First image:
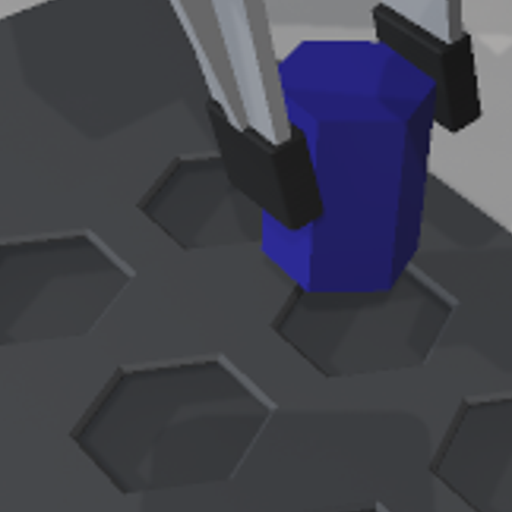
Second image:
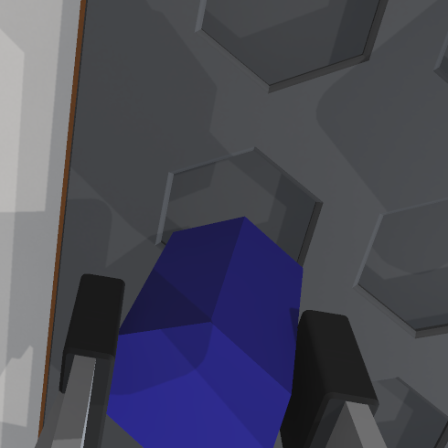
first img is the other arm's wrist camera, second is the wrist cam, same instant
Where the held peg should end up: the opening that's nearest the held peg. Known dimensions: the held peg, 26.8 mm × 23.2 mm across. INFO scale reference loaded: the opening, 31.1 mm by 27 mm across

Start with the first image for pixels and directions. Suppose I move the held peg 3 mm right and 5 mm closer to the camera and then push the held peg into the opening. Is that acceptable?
No. Tilt the held peg's rear end 8° left and 2° closer to the camera, pivoting on its leading end. Then make that move, and guide it straight in.
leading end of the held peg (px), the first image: x=340, y=248
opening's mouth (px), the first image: x=365, y=313
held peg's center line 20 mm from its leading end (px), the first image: x=347, y=151
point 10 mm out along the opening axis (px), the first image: x=362, y=271
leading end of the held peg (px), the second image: x=228, y=281
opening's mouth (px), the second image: x=235, y=225
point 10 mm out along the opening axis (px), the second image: x=233, y=251
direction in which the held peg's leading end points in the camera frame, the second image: [0.34, -0.35, 0.87]
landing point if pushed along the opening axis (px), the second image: x=230, y=249
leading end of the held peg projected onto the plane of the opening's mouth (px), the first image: x=345, y=298
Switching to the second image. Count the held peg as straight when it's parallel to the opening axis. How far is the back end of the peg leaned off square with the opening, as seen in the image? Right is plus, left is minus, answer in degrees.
-7°
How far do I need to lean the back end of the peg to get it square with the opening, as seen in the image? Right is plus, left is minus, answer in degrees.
7°
